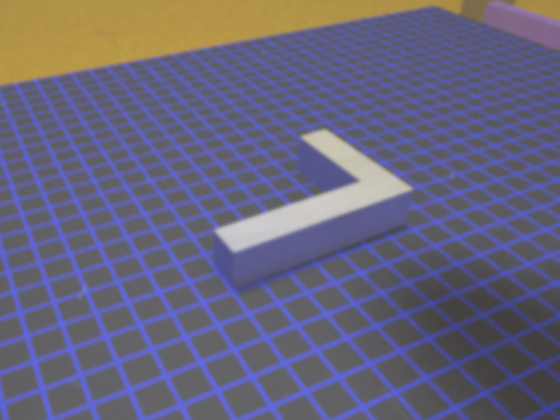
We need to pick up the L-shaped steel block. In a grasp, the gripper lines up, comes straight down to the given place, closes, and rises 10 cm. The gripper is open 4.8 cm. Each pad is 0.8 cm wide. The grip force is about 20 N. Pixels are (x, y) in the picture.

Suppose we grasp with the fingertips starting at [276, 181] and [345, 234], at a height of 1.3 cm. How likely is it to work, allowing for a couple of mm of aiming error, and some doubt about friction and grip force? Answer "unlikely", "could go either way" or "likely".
likely
